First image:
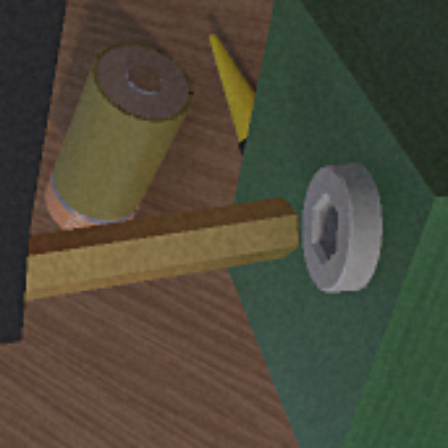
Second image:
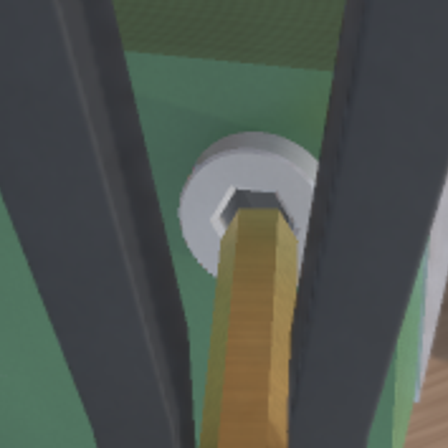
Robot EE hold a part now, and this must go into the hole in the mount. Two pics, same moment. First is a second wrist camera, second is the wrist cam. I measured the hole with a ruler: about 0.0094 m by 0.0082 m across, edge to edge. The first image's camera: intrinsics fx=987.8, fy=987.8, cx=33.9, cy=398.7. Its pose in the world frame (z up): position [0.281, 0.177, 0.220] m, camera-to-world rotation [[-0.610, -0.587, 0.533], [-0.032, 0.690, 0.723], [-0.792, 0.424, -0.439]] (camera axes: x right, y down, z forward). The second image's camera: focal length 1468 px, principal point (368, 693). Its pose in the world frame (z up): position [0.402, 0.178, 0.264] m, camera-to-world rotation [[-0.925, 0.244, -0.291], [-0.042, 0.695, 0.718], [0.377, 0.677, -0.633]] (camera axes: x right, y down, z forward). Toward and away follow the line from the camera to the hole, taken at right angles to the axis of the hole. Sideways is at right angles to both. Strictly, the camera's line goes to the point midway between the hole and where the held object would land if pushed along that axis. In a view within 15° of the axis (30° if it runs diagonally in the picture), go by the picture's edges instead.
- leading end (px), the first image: (287, 227)
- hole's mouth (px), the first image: (324, 229)
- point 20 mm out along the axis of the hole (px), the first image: (196, 235)
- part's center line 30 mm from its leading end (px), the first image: (97, 257)
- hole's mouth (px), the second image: (254, 225)
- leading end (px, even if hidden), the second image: (259, 237)
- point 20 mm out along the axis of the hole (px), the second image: (217, 313)
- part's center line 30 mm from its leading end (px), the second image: (249, 384)
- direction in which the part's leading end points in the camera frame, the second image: [-0.02, -0.72, 0.70]
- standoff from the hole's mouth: 7 mm
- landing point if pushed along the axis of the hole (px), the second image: (271, 209)
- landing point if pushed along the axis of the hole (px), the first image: (332, 224)

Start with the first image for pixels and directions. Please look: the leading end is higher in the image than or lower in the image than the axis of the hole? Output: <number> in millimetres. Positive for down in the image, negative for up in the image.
-1

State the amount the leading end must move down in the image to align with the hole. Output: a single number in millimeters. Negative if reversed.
+1

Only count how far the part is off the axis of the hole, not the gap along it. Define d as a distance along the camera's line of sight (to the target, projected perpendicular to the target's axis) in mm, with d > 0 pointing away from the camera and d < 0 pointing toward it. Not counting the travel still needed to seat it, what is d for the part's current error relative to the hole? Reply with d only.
-3

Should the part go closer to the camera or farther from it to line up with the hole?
Farther

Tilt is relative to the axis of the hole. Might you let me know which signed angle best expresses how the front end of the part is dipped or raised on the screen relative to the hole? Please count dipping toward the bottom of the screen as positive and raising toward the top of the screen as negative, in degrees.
-5.6°

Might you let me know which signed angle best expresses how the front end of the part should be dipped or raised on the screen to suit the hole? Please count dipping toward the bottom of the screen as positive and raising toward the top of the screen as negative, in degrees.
+5.6°

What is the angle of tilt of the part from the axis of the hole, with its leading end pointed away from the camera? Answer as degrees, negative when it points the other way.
+8.2

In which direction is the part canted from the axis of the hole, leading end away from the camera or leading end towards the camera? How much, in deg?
away, 8.2°
